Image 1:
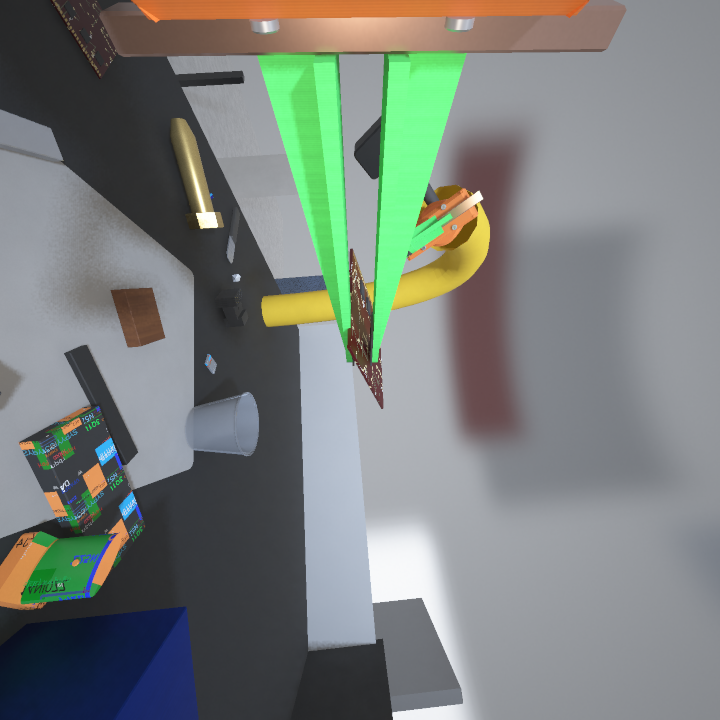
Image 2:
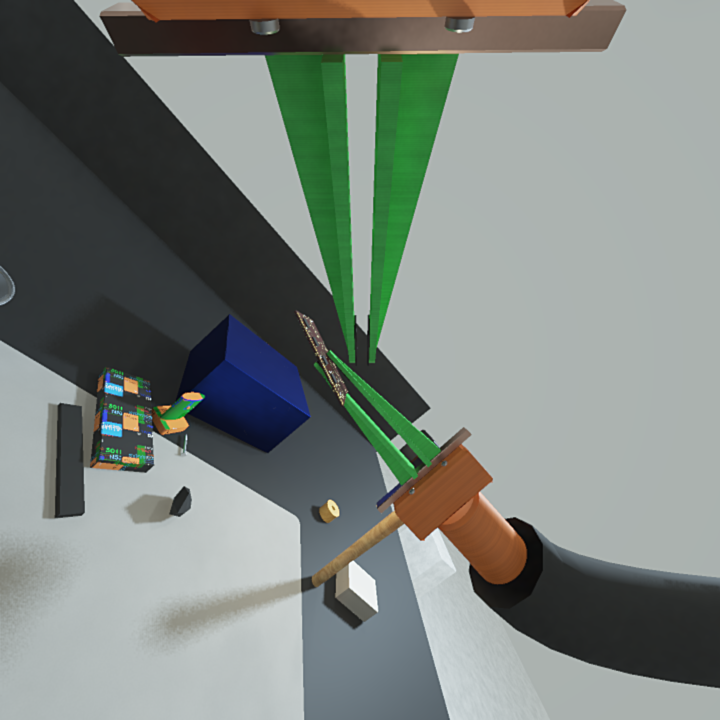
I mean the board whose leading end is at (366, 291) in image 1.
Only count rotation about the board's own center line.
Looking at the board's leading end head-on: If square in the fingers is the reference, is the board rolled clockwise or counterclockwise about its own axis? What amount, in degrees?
clockwise, 15.5 degrees

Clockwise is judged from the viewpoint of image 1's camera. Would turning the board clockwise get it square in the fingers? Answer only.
yes

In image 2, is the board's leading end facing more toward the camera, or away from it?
toward

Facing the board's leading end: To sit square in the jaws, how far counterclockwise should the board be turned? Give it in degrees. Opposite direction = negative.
15.5

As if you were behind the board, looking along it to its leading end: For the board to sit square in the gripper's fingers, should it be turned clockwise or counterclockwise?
clockwise
